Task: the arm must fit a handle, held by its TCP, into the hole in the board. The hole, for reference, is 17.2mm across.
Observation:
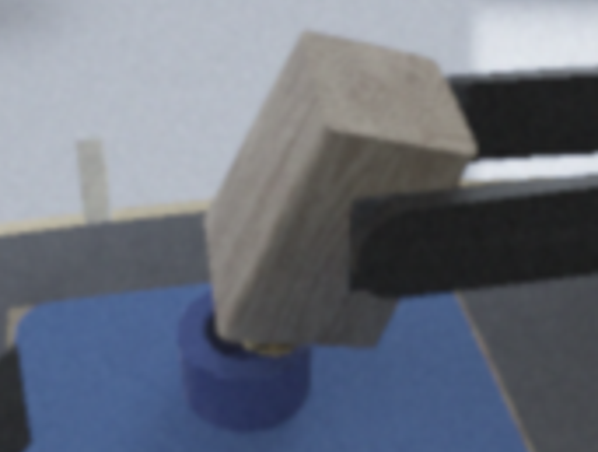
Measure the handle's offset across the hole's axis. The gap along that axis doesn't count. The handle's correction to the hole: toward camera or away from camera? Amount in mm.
Away from camera, 2 mm.
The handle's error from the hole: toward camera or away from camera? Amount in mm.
Toward camera, 2 mm.
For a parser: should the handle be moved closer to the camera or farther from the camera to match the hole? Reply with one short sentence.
It should be moved farther from the camera.
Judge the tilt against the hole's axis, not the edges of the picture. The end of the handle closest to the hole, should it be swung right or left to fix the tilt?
It should be swung right.
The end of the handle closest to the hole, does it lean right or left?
It leans left.
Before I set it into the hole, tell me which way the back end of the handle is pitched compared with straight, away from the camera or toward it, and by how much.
Toward the camera by 8°
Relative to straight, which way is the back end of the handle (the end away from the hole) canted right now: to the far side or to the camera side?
Camera side
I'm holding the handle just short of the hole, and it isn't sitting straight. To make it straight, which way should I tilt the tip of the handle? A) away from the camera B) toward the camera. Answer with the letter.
B
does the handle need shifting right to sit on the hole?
no
